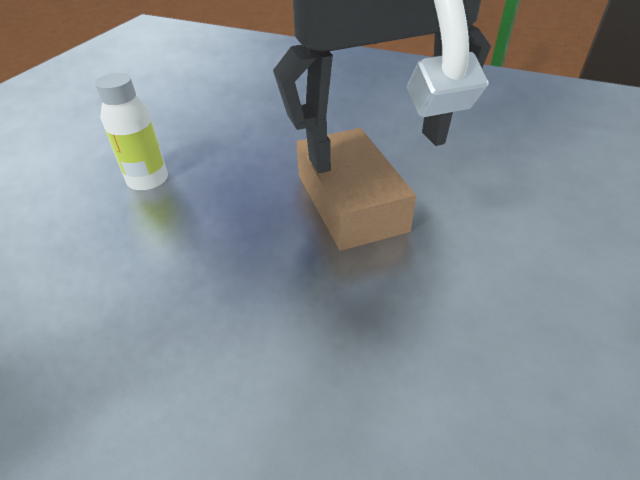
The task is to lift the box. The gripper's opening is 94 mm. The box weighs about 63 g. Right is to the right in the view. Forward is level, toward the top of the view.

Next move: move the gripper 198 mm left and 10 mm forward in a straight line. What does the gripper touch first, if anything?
Nothing
